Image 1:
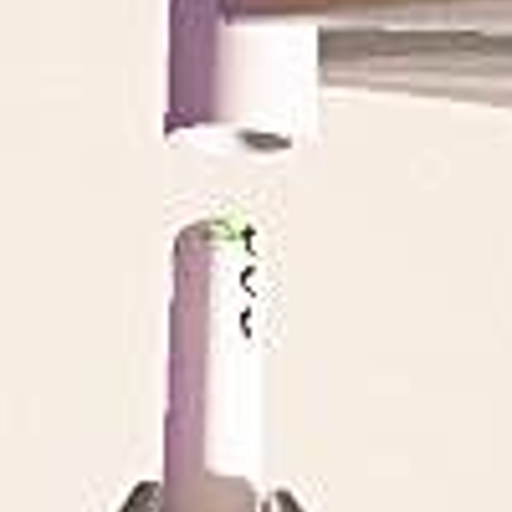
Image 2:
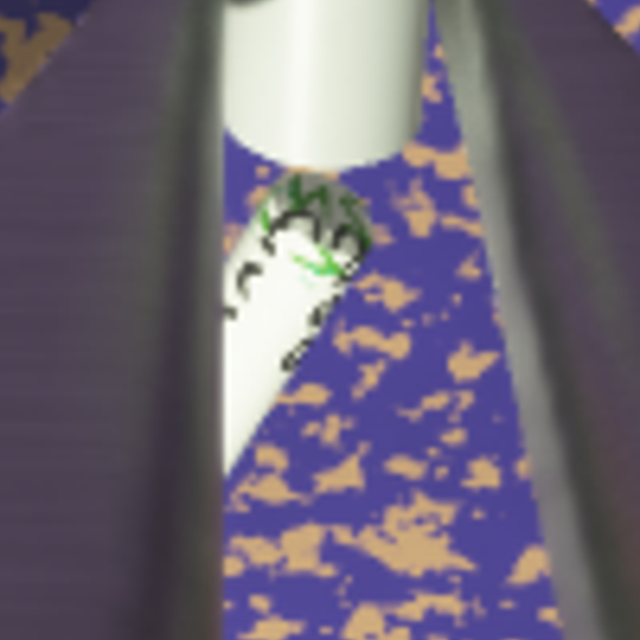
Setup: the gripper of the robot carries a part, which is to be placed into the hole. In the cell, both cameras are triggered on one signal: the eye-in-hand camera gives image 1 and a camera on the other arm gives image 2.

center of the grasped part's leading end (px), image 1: (218, 236)
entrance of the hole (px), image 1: (238, 142)
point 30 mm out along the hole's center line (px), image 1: (225, 485)
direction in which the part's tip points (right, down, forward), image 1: [0.05, -0.89, 0.45]
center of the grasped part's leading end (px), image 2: (329, 203)
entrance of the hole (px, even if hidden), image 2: (320, 111)
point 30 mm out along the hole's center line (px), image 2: (303, 467)
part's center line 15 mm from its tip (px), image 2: (233, 359)
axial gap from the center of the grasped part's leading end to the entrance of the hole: 0.008 m
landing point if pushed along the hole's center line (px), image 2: (334, 100)
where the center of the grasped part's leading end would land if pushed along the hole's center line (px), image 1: (222, 144)

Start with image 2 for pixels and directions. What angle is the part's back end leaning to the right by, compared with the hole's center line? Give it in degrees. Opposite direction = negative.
-24.4

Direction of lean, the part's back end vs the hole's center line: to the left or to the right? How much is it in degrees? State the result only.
left, 24.4°

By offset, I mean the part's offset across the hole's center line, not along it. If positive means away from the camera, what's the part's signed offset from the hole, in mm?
+1 mm

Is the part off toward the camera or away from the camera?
away from the camera

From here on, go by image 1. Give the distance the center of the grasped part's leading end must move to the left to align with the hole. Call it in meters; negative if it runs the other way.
-0.001

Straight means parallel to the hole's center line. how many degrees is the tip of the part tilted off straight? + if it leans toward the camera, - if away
-24.4°
